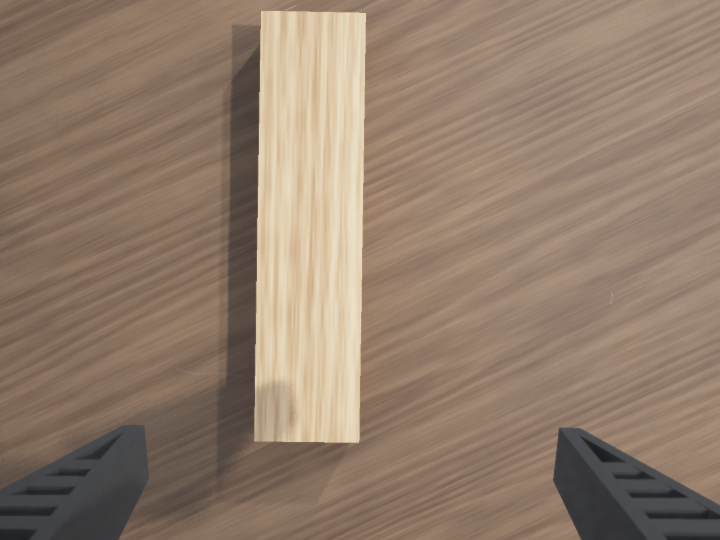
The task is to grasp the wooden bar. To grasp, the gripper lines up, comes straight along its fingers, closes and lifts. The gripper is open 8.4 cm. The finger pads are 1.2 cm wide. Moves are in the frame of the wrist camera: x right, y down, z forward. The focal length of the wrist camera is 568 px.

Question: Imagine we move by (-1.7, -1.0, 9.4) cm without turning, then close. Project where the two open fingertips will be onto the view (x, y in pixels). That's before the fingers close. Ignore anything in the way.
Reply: (196, 342) and (422, 344)

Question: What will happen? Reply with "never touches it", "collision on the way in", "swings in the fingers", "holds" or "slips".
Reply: holds
